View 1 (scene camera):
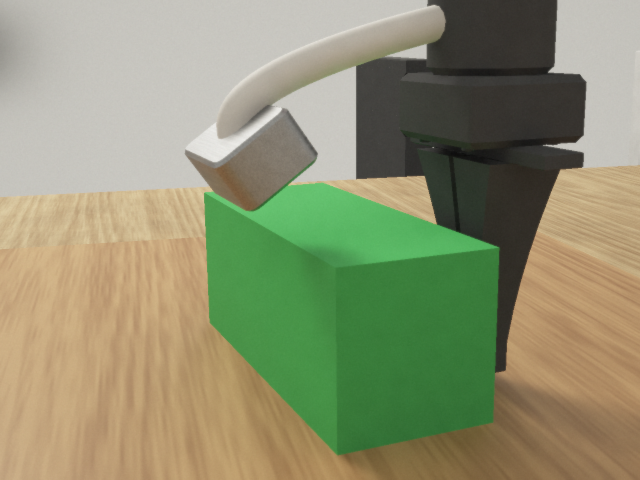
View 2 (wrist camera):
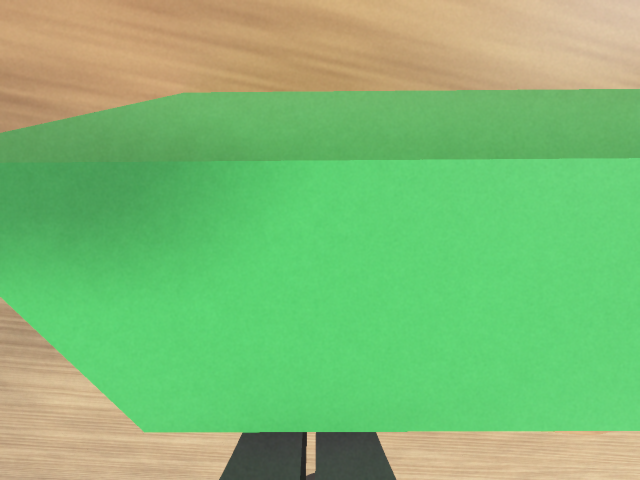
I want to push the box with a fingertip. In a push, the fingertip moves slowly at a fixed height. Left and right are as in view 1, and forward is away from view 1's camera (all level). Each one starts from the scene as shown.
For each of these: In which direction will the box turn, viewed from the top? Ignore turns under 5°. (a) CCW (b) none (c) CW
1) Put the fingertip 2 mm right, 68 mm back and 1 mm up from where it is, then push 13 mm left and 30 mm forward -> b
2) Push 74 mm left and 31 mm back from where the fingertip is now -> c
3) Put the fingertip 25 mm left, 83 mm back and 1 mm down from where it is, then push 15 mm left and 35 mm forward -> b
